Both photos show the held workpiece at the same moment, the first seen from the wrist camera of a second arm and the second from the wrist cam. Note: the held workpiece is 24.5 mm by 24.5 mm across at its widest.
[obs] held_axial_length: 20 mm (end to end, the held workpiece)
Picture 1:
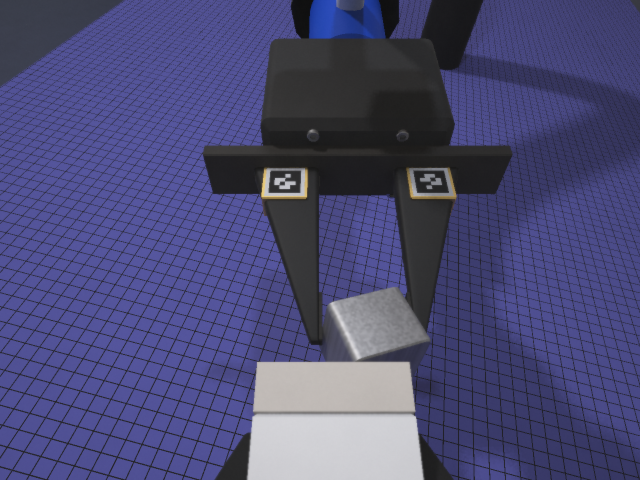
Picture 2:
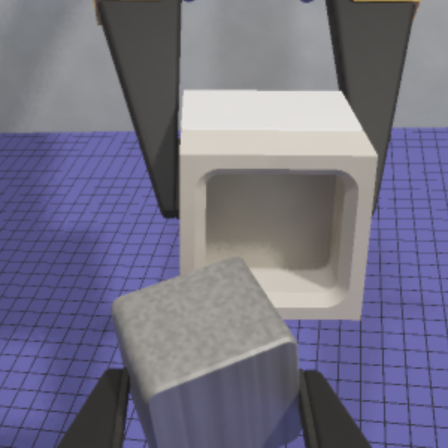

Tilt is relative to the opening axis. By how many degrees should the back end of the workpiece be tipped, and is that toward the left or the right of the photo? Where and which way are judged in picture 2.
20°, toward the left.
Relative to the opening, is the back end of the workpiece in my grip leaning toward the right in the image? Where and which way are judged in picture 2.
Yes
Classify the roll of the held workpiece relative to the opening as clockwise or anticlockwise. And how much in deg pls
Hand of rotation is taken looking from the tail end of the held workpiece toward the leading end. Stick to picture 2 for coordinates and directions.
Anticlockwise, 8°
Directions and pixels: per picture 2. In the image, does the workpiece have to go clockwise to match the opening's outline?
Yes.
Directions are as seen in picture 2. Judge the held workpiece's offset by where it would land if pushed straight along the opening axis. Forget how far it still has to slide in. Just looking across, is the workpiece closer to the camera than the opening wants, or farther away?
farther away
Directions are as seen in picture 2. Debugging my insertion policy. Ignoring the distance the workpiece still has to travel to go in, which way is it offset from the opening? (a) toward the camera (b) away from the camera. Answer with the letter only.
b
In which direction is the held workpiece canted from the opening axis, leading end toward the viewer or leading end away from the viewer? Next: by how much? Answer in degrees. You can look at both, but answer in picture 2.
Toward, 8°
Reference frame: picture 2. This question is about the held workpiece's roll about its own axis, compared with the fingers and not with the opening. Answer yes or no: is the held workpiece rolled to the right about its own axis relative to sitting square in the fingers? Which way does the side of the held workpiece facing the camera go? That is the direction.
No
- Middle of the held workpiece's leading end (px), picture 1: [386, 372]
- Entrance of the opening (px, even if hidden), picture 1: [331, 387]
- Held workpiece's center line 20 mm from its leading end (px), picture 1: [358, 318]
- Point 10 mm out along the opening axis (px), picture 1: [331, 351]
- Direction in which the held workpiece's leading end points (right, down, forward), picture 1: [0.36, 0.68, -0.64]
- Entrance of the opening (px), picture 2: [274, 240]
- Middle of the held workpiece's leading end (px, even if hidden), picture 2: [185, 325]
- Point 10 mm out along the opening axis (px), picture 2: [280, 272]
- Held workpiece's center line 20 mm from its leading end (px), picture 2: [229, 416]
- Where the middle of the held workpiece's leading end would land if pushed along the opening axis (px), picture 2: [185, 295]
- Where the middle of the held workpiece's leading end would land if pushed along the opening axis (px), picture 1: [388, 402]
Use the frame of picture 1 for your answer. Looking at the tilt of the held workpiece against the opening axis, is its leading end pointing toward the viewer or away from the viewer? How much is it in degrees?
Toward, 4°
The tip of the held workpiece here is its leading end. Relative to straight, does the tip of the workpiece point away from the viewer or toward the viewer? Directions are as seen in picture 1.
toward
